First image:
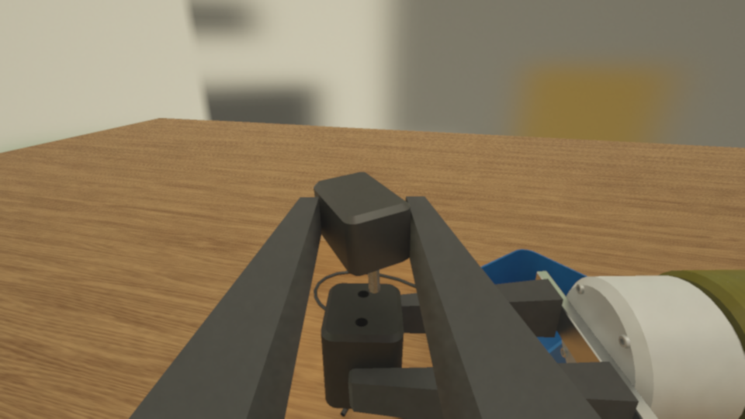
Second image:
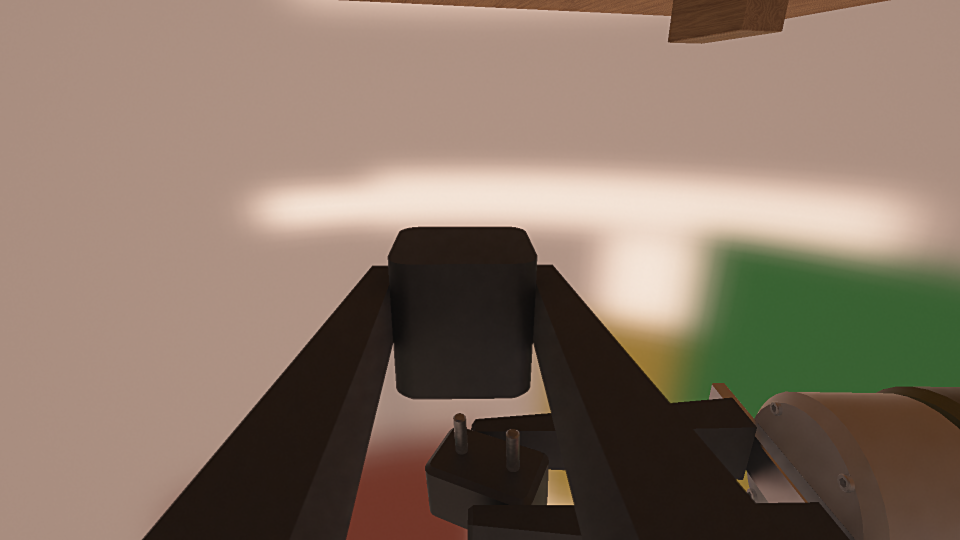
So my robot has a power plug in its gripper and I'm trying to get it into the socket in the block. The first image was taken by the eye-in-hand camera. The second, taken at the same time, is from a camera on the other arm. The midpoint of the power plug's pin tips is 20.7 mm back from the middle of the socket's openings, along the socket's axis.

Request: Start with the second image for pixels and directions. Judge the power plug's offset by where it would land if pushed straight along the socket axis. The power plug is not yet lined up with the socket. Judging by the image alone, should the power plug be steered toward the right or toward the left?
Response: Toward the left
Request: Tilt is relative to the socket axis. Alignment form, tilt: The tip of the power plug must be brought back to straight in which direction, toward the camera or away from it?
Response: The tip must be brought back 3° away from the camera.
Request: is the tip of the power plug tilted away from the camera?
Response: no
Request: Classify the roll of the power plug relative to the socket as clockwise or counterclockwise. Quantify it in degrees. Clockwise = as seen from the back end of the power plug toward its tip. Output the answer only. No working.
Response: Counterclockwise, 27°
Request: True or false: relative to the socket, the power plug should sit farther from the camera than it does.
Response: True
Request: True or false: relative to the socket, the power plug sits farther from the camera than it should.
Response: False
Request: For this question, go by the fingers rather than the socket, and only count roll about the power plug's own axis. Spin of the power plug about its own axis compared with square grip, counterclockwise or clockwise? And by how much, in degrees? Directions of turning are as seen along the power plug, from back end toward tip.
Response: Counterclockwise, 24°
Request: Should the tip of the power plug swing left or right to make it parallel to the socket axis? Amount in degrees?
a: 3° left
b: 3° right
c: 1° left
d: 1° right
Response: b
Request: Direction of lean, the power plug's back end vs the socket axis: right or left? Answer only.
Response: Right
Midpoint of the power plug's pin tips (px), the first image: (364, 277)
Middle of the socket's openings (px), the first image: (362, 307)
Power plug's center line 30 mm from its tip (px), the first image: (359, 211)
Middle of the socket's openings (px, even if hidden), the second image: (465, 368)
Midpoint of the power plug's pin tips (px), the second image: (485, 424)
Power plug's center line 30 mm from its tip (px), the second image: (488, 490)
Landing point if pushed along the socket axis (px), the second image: (486, 369)
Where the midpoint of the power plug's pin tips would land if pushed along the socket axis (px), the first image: (364, 317)
